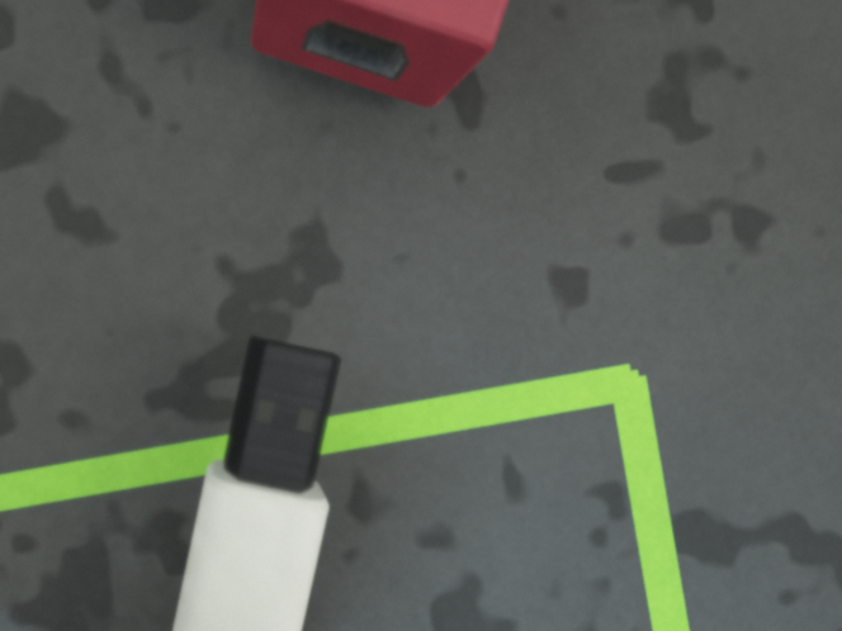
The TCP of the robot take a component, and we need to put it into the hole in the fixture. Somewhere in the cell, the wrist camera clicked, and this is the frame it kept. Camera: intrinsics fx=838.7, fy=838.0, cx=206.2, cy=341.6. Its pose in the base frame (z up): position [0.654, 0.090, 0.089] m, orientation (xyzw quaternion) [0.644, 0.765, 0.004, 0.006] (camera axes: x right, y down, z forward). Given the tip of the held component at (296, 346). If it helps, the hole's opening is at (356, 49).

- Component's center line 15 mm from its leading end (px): (260, 511)
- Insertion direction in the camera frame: [0.31, -0.95, -0.01]
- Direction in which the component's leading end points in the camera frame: [0.21, -0.98, -0.06]
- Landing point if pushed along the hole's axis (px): (394, 52)
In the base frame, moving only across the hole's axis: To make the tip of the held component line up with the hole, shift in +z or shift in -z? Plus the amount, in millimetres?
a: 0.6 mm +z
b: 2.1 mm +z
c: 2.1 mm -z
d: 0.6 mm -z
c
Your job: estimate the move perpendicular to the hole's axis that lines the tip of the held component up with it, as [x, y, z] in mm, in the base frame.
[-0.5, -3.0, -2.1]
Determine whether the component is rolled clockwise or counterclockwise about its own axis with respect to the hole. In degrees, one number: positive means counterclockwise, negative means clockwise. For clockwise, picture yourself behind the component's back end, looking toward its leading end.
0
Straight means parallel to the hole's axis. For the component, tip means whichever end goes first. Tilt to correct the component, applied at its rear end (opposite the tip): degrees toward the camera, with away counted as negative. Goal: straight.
3°
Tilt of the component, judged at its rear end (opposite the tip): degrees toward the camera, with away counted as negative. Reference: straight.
-3°
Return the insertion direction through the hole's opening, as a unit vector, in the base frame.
[-0.99, 0.15, 0.00]
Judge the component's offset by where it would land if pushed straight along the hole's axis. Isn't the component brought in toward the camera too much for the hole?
Yes
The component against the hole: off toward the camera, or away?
toward the camera
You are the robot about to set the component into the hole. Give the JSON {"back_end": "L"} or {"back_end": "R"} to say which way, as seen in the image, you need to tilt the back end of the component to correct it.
{"back_end": "L"}
